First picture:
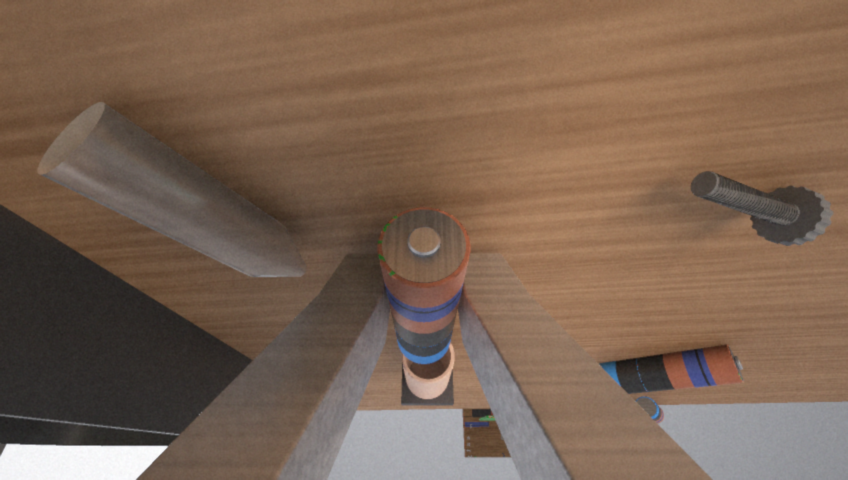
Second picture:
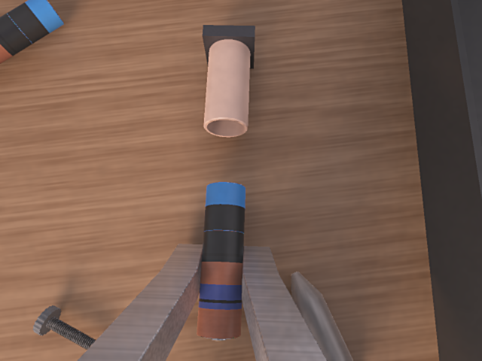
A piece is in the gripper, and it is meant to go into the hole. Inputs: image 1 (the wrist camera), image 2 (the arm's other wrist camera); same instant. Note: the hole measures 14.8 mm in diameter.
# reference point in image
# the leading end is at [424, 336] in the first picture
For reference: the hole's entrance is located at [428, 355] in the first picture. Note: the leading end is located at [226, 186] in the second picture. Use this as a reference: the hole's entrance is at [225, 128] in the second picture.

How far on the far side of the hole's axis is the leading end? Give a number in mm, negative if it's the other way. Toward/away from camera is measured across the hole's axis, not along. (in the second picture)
-0.9
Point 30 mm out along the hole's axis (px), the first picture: [429, 326]
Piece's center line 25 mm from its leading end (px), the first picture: [424, 303]
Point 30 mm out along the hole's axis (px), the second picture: [221, 203]
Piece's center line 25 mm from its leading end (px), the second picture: [222, 256]
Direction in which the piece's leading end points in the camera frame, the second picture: [0.04, -0.96, 0.28]
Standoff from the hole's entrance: 23.8 mm
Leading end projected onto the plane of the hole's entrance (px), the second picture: [229, 127]
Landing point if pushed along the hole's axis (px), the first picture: [424, 357]
